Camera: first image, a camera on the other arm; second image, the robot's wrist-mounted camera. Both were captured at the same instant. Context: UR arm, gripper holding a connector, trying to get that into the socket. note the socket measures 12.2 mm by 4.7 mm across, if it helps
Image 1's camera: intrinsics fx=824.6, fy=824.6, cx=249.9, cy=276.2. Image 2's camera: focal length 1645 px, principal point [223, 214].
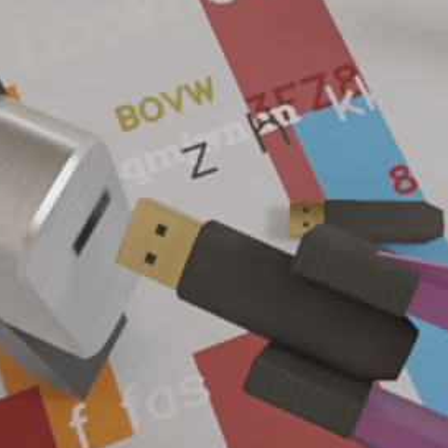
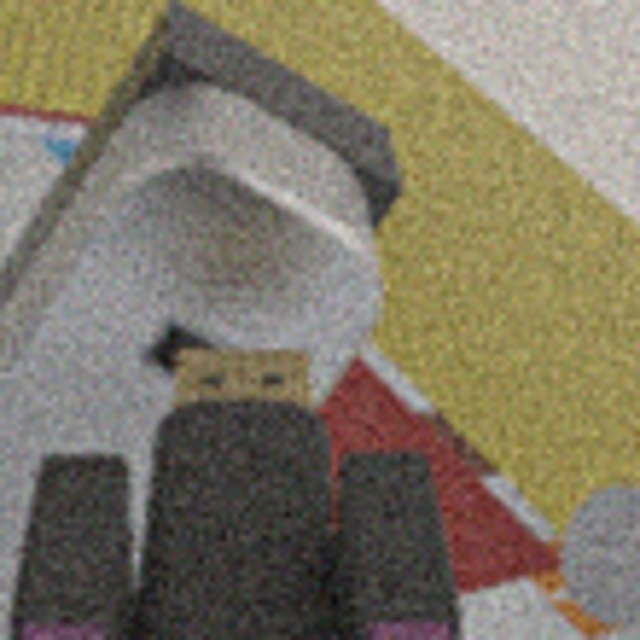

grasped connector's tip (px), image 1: [130, 229]
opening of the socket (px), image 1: [91, 222]
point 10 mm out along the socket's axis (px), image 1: [141, 244]
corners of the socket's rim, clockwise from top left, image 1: [105, 188], [110, 200], [78, 256], [72, 246]
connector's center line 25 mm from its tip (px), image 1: [262, 289]
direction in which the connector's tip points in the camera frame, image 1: [-0.90, -0.41, 0.13]
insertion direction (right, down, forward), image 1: [-0.90, -0.39, 0.16]
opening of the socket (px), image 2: [212, 370]
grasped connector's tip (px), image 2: [244, 370]
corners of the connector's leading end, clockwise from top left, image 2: [177, 348], [311, 348], [311, 392], [179, 391]
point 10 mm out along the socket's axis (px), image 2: [211, 423]
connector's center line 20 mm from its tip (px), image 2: [240, 497]
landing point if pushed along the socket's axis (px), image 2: [244, 325]
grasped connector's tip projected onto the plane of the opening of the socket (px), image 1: [85, 209]
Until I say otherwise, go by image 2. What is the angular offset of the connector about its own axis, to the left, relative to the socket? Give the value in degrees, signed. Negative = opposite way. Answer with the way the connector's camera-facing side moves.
32.6
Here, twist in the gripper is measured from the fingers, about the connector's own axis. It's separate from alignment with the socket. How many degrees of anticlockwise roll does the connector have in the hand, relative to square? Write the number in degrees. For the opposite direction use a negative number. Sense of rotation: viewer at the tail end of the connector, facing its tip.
0.0
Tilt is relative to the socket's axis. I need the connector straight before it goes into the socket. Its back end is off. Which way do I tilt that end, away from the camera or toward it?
Toward the camera.
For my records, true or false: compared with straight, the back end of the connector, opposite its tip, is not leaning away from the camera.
False
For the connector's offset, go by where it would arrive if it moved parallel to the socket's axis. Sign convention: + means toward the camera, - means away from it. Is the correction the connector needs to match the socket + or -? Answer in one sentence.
The correction is -.
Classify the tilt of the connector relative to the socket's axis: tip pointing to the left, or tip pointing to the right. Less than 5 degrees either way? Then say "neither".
neither
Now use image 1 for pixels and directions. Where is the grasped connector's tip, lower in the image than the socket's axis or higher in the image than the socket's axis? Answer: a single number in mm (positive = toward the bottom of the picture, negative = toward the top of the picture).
-2
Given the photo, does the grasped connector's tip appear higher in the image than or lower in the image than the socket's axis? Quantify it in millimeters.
2 mm higher
